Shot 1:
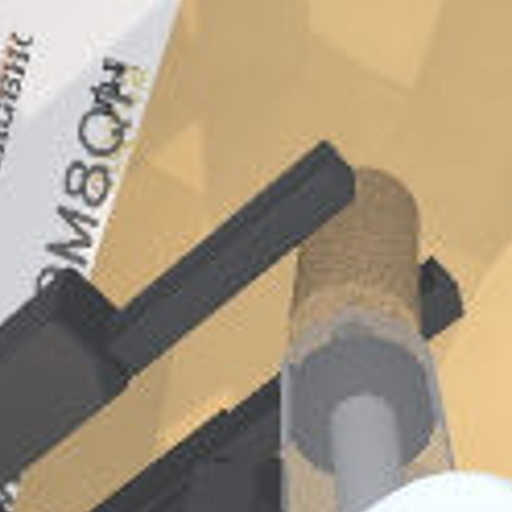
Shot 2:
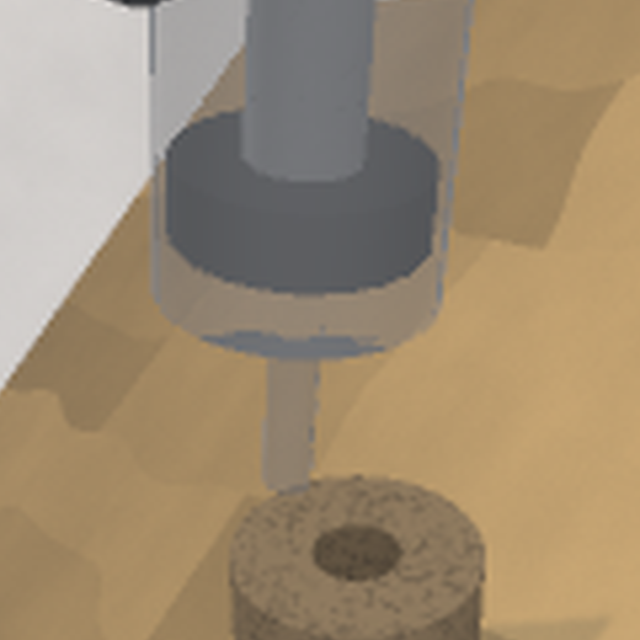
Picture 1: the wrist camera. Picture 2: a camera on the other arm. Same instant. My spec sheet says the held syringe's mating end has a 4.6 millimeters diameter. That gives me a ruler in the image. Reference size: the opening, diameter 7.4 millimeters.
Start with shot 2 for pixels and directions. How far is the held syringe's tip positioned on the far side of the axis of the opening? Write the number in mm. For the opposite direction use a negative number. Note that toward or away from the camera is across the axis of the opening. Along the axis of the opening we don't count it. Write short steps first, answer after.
Shot 2: tip at (287, 482), opening at (357, 552)
Shot 1: tip at (350, 313), opening at (353, 340)
Let g be the gap along the axis, d the offset away from shot 2's camera, and s the offset to the right in shot 2
s ≈ -5.7 mm
In shot 2 it looks 5.8 mm out along the axis: 0.78 g + 0.63 d + 0.02 s = 5.8
In shot 1 it looks -4.1 mm out along the axis: 0.54 g - 0.59 d + 0.6 s = -4.1
Solving: g = 3.8 mm, d = 4.7 mm
Final answer: 4.7

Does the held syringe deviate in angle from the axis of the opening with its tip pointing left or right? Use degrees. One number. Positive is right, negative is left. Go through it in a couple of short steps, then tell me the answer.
Tip at (287, 482)
30 mm back along its center line: (305, 131)
If it were straight, that would be at (278, 143)
The difference has a component of 26.5 px right
At about 13.9 px/mm, that's 26.5 / 13.9 = 1.9 mm
Its back end leans asin(1.9 / 30) = 4° that way, so its tip points left
Final answer: -4

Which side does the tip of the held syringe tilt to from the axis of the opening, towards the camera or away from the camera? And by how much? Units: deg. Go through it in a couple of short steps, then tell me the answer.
If it were straight, the held syringe would be seen about 53° from end-on
It's seen about 57° from end-on
Its back end leans 57 - 53 = 4° away from the camera, so its tip points towards the camera
Final answer: towards, 4°

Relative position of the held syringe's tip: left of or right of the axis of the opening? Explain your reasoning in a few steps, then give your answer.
Tip at (287, 482), opening at (357, 552)
Gap along the axis ≈ 3.8 mm
Pushed straight in, it lands at (288, 518)
Its miss has a component of 68.7 px left
Scale that way ≈ 11.97 px/mm
Offset = 68.7 / 11.97 = 5.7 mm
Final answer: left
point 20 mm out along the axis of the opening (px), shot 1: (349, 414)
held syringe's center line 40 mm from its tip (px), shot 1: (369, 475)
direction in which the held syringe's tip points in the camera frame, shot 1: [-0.06, -0.59, 0.80]
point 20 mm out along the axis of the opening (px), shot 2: (358, 344)
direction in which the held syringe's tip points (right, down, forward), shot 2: [-0.05, 0.79, 0.61]
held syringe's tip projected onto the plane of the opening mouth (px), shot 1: (351, 300)

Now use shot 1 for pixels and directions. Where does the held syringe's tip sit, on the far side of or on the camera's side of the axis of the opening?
camera's side

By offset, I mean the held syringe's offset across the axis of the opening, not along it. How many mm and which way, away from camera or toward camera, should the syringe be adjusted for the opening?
7.3 mm away from the camera.
